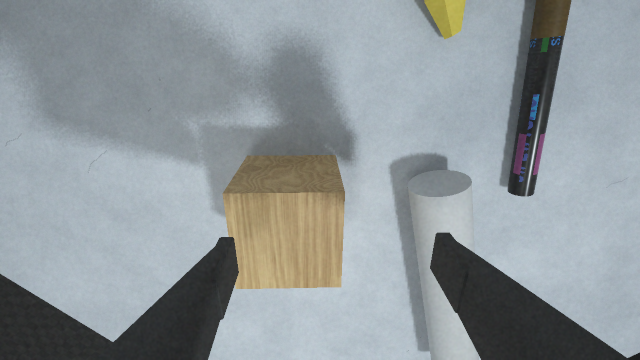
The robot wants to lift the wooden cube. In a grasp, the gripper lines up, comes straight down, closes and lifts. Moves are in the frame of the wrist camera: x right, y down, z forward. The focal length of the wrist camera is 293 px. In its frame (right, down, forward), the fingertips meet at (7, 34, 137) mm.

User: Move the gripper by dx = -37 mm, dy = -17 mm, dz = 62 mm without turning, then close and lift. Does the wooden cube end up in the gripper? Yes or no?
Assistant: Yes
